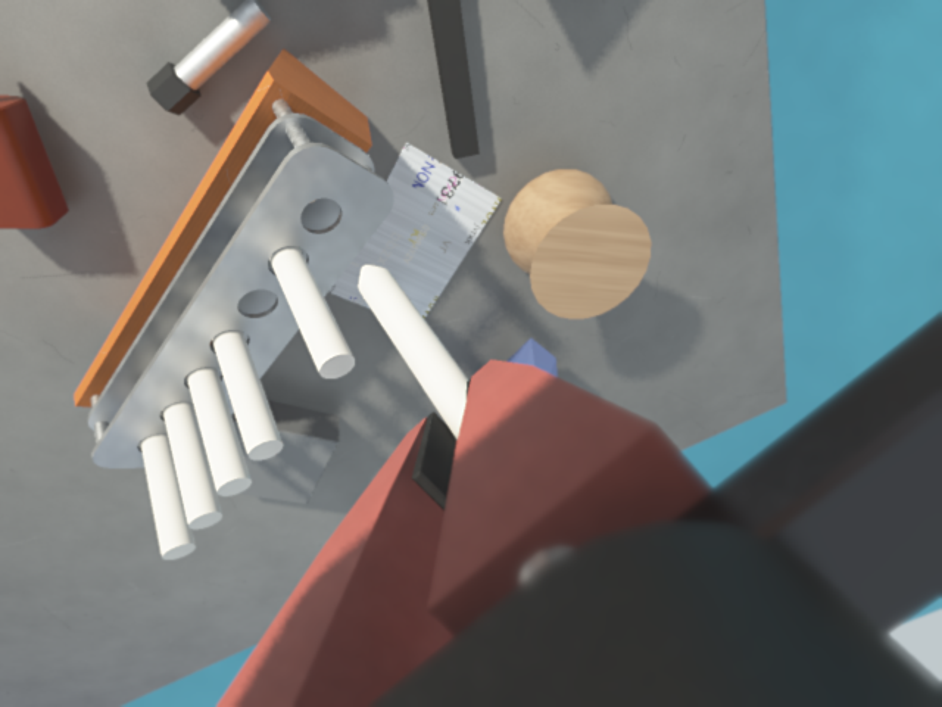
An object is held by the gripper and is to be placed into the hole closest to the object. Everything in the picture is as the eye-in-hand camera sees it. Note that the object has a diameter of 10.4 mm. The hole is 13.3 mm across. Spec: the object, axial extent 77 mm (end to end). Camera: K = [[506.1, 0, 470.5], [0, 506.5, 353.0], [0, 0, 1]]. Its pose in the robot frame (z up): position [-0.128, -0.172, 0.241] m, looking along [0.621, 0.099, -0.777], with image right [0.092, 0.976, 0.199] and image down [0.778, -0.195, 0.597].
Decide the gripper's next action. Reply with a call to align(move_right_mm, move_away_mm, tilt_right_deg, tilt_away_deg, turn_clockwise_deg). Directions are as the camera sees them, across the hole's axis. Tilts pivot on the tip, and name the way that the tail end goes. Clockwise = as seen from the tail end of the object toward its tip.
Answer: align(-3.9, -3.2, -3, 1, 0)

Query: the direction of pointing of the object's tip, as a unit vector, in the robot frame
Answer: [-0.26, -0.32, -0.91]

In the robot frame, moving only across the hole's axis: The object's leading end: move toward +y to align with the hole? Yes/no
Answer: No

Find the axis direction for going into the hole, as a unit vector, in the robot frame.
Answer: [-0.30, -0.27, -0.91]

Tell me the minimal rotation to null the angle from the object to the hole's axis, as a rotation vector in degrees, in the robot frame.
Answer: [3, 2, -1]
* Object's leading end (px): (366, 269)
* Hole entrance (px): (321, 216)
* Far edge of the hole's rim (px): (330, 231)
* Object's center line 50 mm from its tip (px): (450, 390)
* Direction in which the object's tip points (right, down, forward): [-0.52, -0.68, 0.51]
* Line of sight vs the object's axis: 45.0°
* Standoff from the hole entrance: 25.8 mm
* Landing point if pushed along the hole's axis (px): (336, 218)
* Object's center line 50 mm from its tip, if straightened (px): (441, 398)
